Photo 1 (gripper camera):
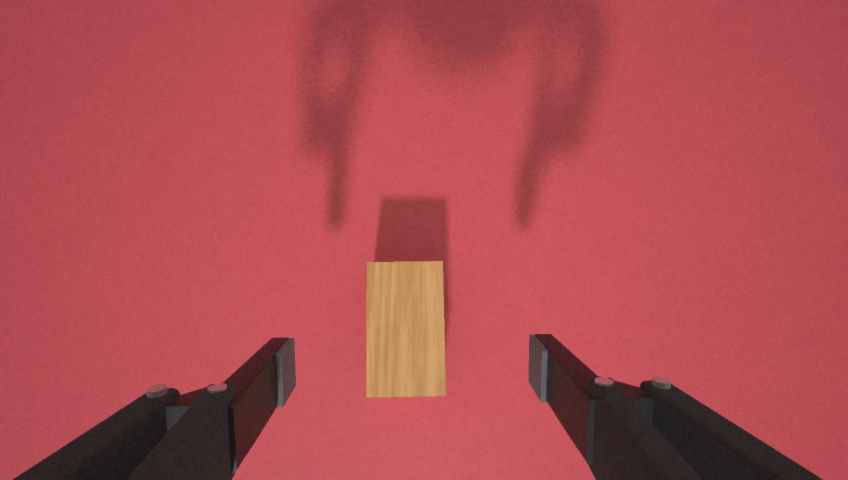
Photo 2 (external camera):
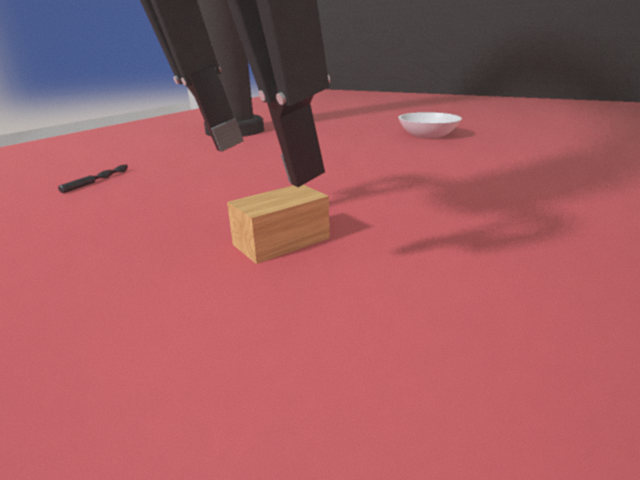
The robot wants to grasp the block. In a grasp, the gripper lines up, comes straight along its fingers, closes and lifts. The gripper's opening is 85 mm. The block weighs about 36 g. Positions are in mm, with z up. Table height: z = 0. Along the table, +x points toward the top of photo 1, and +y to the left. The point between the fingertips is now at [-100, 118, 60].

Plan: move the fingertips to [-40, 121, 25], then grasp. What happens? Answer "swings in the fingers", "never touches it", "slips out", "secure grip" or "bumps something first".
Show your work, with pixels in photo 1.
Open fingertips: [313, 217] and [497, 216]
Their height above the table: 25 mm
Way in: clear.
Between the pads: nothing. They close 10 mm to the side of it.
Answer: never touches it

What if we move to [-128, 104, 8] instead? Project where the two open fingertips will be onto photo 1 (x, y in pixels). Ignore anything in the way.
[350, 408] and [530, 405]

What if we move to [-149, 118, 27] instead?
[310, 472] and [512, 467]

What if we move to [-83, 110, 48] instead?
[323, 314] and [537, 312]

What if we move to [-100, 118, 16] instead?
[320, 349] and [504, 347]

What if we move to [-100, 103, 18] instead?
[351, 349] and [535, 347]

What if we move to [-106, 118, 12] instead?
[321, 362] and [502, 359]

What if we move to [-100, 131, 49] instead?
[268, 358] and [487, 354]
